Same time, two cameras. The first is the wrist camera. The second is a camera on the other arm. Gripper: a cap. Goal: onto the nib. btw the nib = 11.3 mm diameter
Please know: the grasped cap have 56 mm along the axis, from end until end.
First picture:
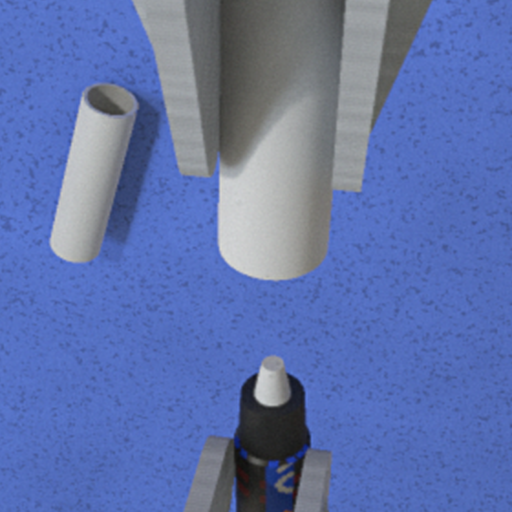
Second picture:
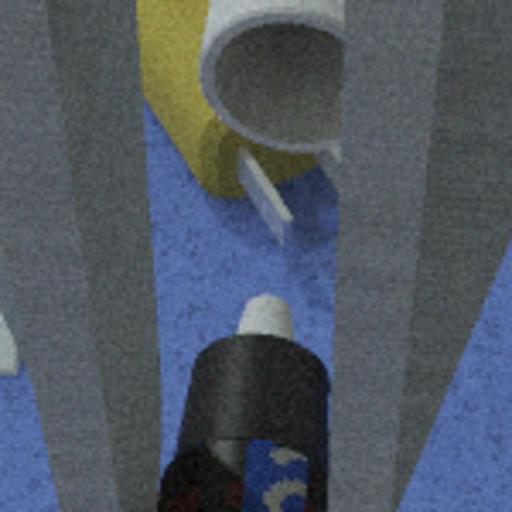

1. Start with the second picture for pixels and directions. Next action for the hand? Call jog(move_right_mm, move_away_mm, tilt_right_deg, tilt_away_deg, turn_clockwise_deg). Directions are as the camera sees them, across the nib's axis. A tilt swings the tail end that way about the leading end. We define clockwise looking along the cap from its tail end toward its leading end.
jog(0.0, 0.0, -2, 2, 0)
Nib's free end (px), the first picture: (272, 363)
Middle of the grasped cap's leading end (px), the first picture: (273, 245)
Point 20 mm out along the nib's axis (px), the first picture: (273, 261)
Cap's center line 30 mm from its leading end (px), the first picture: (282, 58)
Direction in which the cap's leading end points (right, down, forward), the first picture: [-0.05, 0.75, 0.66]
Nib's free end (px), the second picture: (268, 310)
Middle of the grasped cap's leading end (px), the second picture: (293, 85)
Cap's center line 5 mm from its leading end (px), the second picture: (300, 38)
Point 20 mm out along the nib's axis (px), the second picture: (290, 112)
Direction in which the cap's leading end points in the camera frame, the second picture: [-0.12, 0.90, -0.43]
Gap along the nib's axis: 22.9 mm
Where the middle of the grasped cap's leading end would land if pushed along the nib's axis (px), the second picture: (268, 310)
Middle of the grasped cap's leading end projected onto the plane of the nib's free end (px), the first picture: (272, 363)
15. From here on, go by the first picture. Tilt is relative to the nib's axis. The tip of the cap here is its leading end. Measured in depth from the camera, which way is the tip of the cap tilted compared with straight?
Away from the camera
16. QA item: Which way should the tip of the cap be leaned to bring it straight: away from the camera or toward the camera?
The tip should be leaned 1.9° toward the camera.
